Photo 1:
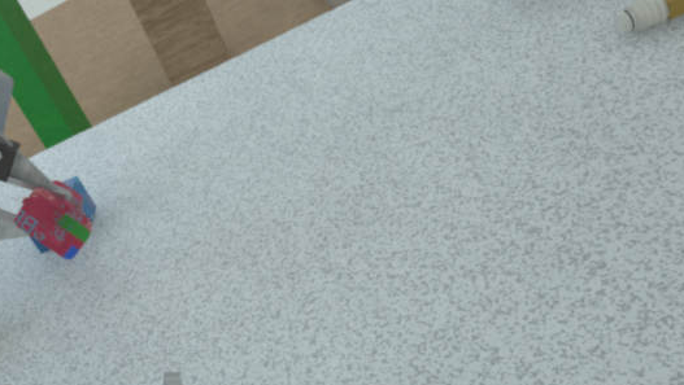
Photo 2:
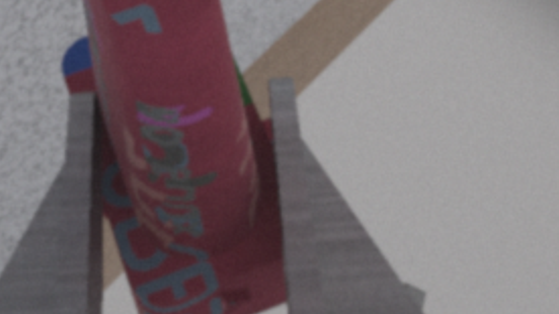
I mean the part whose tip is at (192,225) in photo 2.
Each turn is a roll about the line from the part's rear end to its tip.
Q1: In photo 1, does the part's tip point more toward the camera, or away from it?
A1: Toward
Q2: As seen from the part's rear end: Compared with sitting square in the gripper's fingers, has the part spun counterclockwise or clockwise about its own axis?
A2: Counterclockwise
